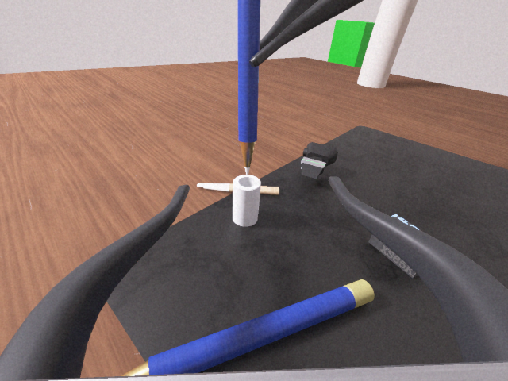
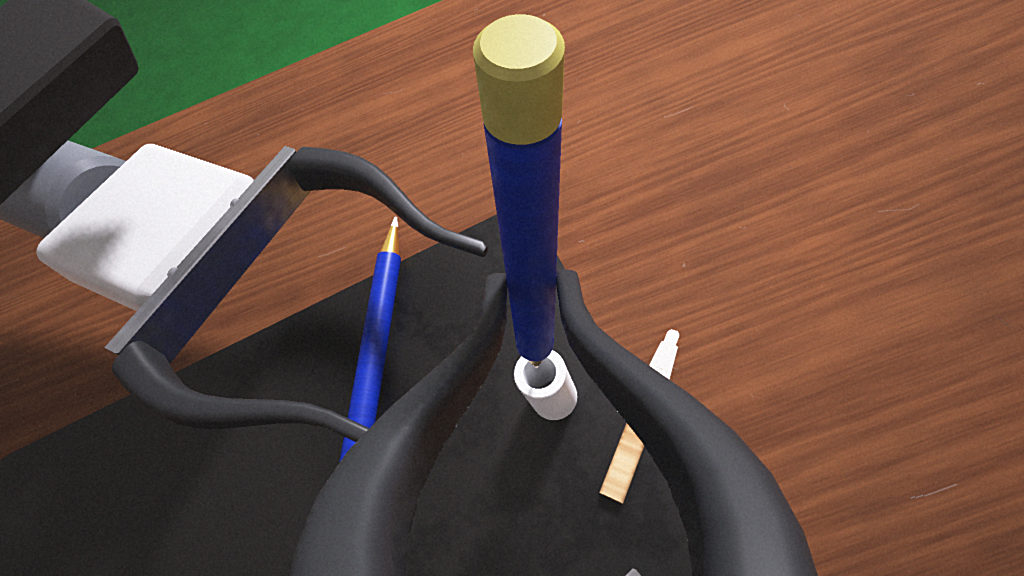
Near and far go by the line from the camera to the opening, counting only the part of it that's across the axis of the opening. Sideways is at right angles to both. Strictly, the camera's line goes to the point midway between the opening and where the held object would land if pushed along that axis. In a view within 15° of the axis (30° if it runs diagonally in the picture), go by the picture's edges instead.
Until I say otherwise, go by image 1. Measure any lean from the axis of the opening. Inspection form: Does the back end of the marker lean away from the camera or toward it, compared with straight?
The back end leans 10° away from the camera.
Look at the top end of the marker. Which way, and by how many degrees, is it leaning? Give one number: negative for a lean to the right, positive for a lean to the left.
+3°
